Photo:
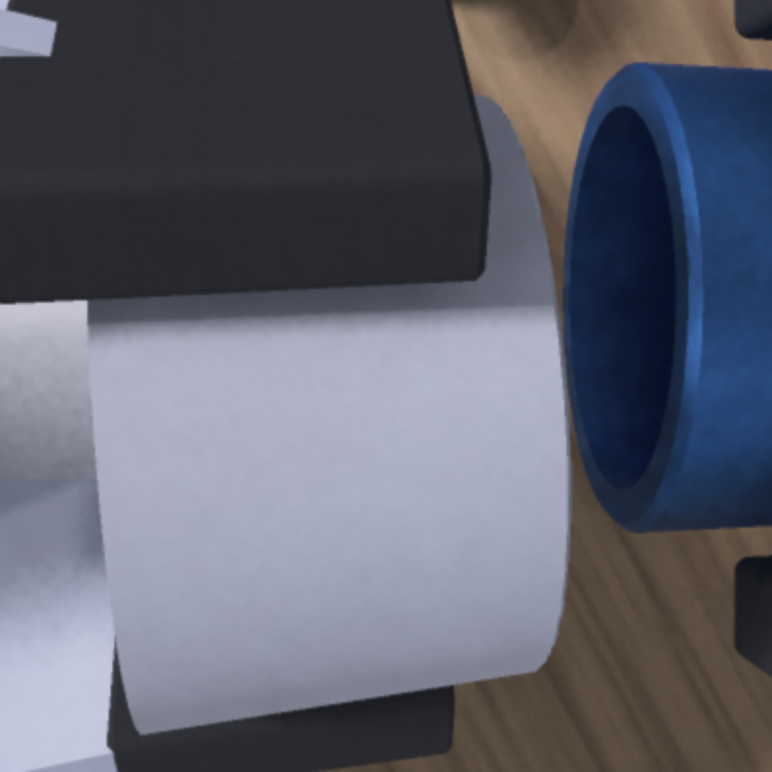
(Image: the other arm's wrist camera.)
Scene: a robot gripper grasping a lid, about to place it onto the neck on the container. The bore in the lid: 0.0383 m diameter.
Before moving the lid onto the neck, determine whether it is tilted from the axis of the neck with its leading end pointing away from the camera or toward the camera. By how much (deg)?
0°
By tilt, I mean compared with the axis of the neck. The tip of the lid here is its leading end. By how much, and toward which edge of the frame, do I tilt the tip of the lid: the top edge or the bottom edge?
4° toward the bottom edge
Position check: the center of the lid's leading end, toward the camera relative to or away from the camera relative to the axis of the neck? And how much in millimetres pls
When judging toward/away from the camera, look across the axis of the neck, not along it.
Toward, 1 mm
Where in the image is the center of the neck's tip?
(615,297)
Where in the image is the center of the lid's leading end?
(499,380)
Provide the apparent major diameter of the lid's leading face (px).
575 px
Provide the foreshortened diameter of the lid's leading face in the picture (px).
111 px
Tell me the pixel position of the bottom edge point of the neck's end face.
(616,521)
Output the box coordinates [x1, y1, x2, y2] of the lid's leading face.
[450, 95, 571, 668]
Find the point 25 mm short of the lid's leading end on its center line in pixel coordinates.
(148,413)
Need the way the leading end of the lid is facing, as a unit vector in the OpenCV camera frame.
[0.95, -0.07, 0.29]
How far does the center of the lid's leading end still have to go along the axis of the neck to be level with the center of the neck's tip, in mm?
9 mm
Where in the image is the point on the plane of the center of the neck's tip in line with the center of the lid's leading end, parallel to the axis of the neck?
(618,378)
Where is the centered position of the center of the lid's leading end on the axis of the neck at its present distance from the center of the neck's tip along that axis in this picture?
(497,297)
